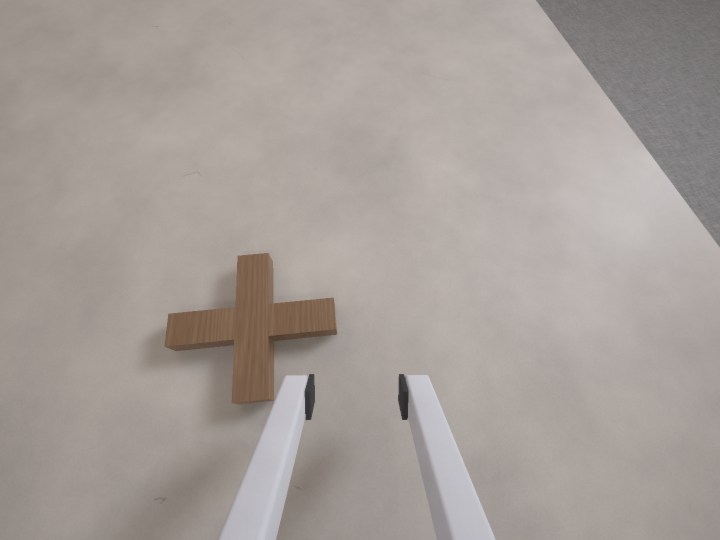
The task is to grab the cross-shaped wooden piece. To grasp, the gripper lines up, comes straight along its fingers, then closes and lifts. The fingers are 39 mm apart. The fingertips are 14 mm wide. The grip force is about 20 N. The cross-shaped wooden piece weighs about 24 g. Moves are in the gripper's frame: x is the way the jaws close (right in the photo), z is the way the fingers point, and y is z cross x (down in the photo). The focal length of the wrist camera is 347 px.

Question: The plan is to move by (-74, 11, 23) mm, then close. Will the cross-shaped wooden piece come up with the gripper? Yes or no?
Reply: No
